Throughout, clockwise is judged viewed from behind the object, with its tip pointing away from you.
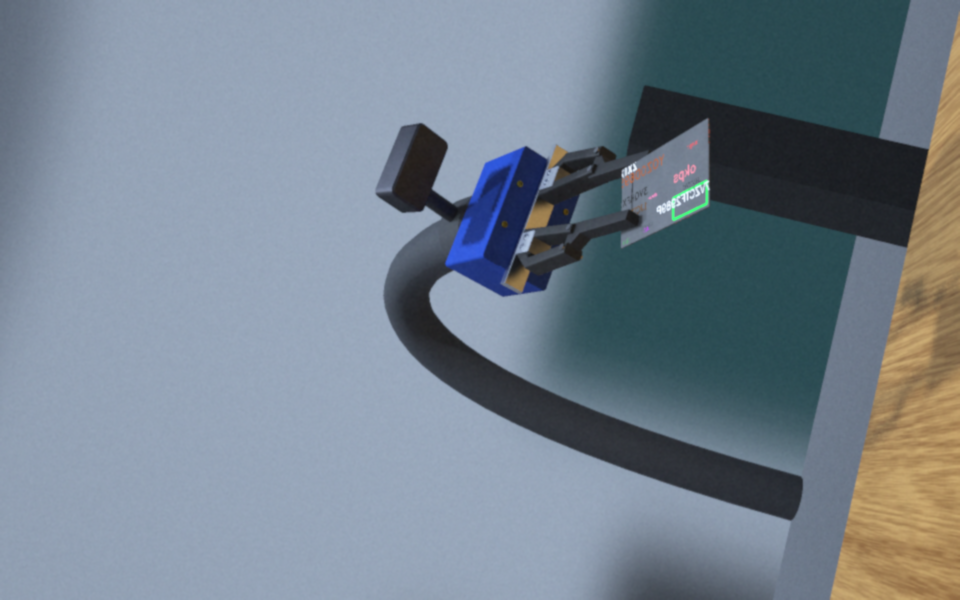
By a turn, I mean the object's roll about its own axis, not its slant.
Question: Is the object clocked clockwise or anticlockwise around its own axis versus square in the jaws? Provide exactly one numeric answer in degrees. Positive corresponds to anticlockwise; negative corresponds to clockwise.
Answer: -15.3
